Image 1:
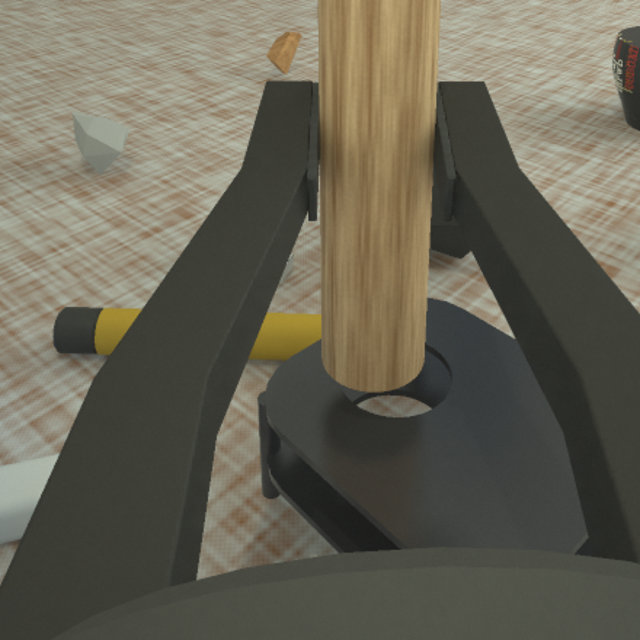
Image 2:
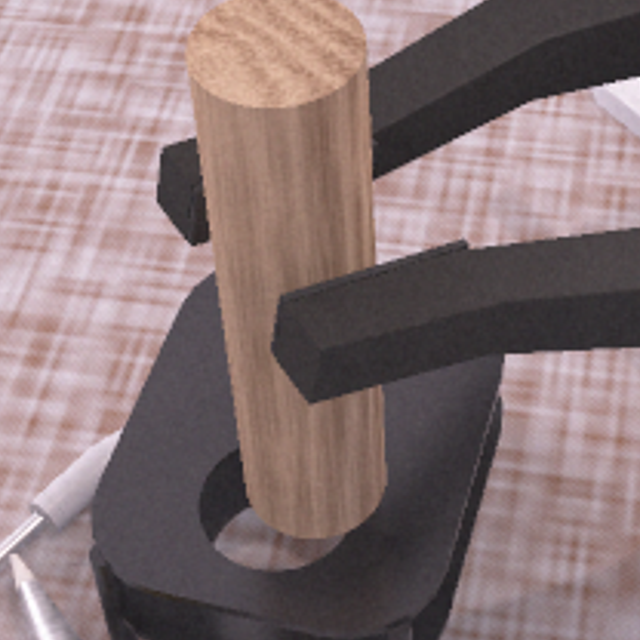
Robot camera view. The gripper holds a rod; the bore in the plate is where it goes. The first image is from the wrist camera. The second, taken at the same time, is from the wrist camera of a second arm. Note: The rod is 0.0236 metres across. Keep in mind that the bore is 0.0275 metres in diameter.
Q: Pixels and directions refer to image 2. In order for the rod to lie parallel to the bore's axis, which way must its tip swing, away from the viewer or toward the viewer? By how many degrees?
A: 0°
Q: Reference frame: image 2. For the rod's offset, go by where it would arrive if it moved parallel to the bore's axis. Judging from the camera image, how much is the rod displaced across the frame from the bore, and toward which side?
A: 7 mm toward the right
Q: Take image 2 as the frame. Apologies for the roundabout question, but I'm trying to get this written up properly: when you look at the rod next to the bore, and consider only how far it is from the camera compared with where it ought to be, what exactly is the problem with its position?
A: It's too close to the camera
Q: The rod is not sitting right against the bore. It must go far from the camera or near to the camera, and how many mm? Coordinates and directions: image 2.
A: Far from the camera, by 3 mm.
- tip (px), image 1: (372, 355)
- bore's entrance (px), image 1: (395, 374)
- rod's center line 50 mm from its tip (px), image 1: (376, 158)
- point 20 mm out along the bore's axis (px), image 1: (397, 304)
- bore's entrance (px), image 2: (277, 501)
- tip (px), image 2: (315, 478)
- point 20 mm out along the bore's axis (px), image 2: (269, 431)
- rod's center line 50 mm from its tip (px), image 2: (297, 280)
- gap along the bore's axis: 10 mm
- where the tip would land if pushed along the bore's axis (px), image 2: (318, 512)
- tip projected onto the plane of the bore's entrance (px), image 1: (372, 388)
